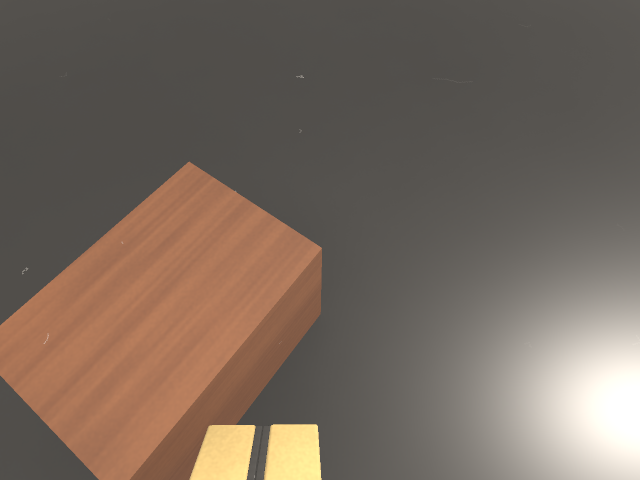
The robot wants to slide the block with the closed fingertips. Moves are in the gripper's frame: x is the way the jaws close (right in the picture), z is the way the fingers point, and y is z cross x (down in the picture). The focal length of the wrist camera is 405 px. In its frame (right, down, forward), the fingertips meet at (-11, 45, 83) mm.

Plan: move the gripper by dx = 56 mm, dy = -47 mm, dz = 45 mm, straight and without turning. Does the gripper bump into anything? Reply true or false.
false

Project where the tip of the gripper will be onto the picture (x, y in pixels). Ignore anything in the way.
(488, 178)
